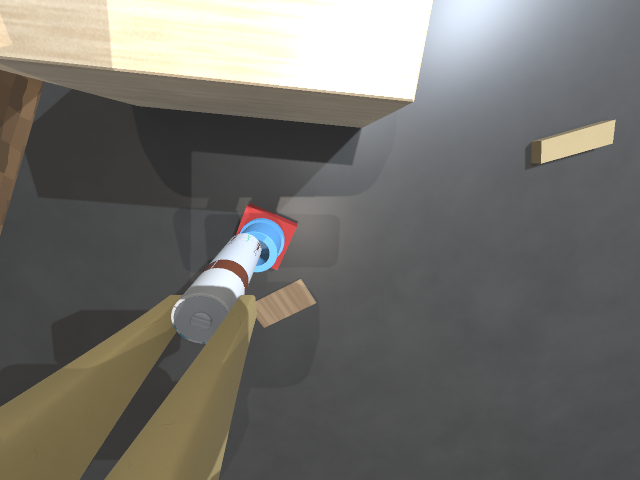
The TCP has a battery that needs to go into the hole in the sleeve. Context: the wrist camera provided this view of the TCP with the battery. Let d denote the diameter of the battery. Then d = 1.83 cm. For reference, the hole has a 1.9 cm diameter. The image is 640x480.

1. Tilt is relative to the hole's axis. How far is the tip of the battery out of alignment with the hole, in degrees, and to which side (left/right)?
3 degrees, left

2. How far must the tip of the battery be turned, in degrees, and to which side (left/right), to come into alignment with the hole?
3 degrees, right

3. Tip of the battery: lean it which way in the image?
Right

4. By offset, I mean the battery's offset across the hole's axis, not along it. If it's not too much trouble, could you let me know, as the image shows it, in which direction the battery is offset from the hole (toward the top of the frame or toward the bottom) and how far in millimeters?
Toward the top of the frame, 10.8 mm

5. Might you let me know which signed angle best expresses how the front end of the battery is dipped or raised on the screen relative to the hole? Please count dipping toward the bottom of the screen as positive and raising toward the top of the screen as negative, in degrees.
+2°

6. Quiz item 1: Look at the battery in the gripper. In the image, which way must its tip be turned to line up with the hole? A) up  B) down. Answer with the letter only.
A
